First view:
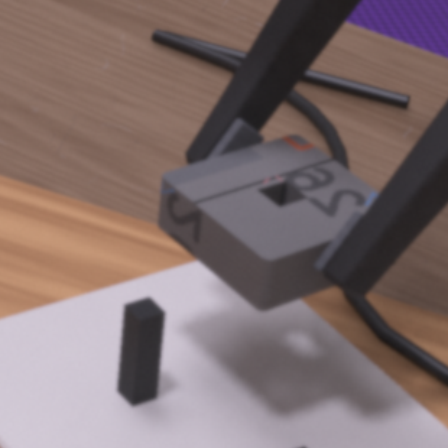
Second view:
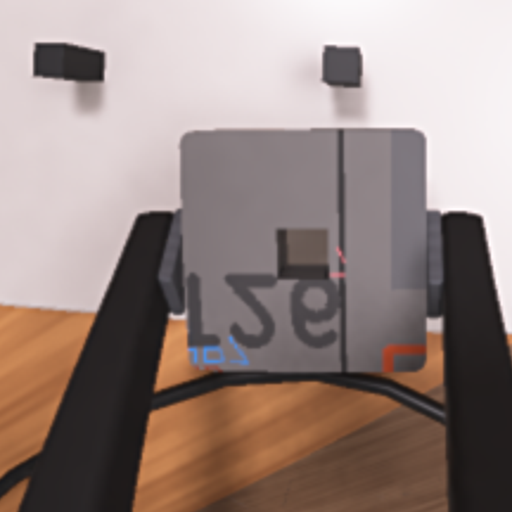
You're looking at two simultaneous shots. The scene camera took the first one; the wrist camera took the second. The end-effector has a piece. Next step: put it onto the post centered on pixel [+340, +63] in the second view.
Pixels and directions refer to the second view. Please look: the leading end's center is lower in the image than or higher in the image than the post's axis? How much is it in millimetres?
Lower, 29.9 mm

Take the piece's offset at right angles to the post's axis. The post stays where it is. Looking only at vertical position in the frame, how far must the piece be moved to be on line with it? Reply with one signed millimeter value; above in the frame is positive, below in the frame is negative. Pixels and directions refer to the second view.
+29.9 mm

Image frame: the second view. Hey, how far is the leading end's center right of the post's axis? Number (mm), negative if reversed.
-4.6

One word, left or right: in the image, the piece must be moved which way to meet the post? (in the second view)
right

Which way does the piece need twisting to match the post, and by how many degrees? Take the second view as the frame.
Clockwise, 3°

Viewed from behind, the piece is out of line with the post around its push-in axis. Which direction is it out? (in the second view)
Counterclockwise
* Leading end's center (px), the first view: [276, 244]
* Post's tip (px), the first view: [144, 308]
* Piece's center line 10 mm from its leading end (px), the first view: [281, 204]
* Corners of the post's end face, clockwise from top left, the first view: [123, 304], [149, 296], [166, 312], [140, 320]
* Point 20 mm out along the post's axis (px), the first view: [152, 227]
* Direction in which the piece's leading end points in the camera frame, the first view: [-0.09, 0.84, 0.53]
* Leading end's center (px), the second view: [310, 240]
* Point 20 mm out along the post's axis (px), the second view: [333, 54]
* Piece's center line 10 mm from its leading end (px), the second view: [304, 251]
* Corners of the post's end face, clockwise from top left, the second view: [323, 45], [359, 46], [357, 82], [321, 81]
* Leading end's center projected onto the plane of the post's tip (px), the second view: [315, 232]
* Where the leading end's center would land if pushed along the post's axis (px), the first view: [271, 279]
